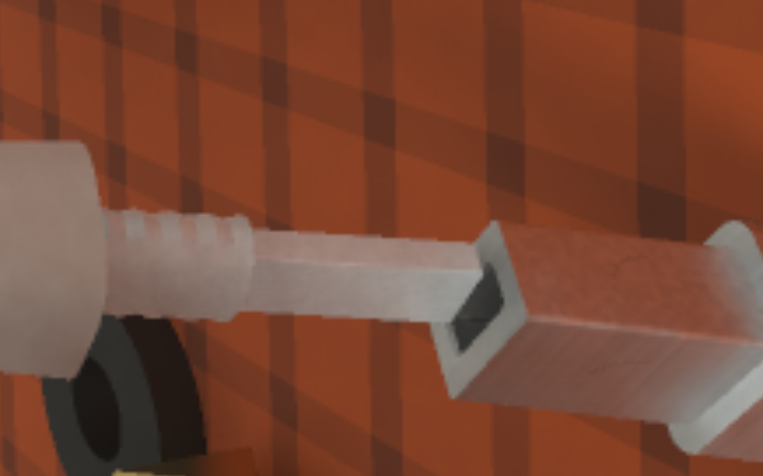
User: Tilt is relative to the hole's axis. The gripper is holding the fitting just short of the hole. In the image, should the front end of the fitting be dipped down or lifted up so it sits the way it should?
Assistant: down
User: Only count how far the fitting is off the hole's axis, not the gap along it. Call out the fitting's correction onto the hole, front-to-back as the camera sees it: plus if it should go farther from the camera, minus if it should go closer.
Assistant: -1.1 mm
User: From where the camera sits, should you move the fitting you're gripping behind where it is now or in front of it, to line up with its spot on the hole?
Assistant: In front
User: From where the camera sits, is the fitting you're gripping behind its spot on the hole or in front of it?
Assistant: Behind
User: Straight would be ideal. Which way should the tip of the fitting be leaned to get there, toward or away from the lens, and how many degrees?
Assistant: Away from the lens, 2.0°
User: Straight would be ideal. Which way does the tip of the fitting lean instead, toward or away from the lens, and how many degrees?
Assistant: Toward the lens, 2.0°
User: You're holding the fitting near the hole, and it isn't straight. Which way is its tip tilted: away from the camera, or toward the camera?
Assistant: toward
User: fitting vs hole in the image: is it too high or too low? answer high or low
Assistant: high
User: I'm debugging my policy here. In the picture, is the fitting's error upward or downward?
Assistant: Upward
